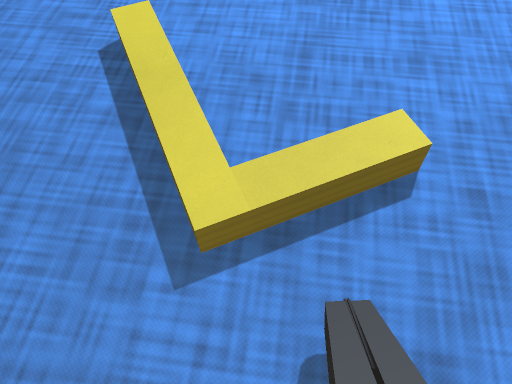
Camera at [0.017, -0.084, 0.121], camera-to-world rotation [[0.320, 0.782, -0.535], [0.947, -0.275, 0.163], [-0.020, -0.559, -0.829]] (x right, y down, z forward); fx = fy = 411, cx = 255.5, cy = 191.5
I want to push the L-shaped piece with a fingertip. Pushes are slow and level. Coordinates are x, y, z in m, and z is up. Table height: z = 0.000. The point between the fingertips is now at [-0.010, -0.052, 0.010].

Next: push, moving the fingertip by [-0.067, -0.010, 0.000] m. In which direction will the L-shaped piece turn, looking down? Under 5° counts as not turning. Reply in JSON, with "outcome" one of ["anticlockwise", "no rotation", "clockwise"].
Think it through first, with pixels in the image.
The push goes from [345, 311] to [237, 144].
In the image, it goes mostly up.
The center of mass is at [221, 125]. Projected to the push's height, it's at [220, 120].
The push's line passes through the center of mass.
Pushing up, through the center of mass, slides it with almost no turn.
Answer: {"outcome": "no rotation"}
